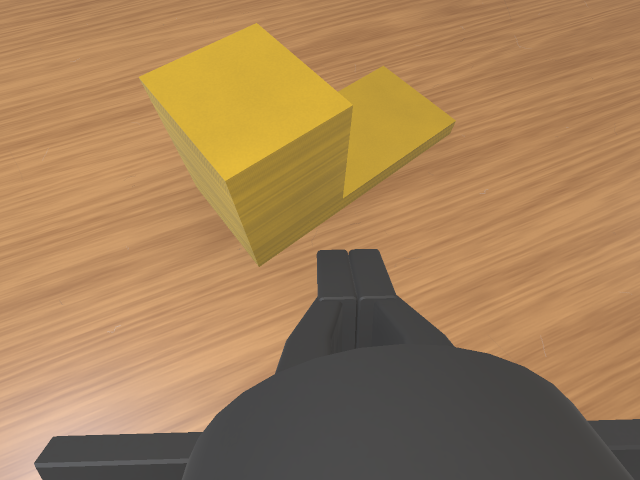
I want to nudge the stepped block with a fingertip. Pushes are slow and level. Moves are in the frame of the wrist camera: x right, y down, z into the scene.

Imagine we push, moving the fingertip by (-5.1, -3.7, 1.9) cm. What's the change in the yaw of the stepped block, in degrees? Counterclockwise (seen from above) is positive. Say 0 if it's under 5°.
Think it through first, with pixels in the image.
The push goes from (347, 279) to (224, 186).
In the image, it goes mostly left.
The center of mass is at (283, 149).
The push's line passes below the center of mass.
Pushing left, below the center of mass, turns it clockwise.
Answer: -30
